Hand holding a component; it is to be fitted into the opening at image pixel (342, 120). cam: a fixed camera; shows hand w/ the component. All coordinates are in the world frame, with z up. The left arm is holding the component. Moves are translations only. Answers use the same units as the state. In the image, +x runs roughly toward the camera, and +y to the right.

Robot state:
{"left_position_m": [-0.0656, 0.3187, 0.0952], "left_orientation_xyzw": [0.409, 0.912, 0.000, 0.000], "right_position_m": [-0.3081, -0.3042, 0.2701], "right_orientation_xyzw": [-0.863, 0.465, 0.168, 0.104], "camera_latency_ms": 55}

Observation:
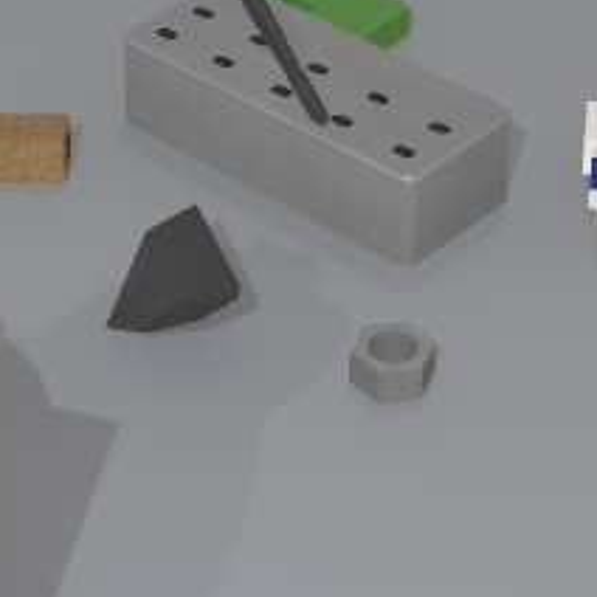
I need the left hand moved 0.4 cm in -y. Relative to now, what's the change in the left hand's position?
[0.0000, -0.0040, 0.0000]
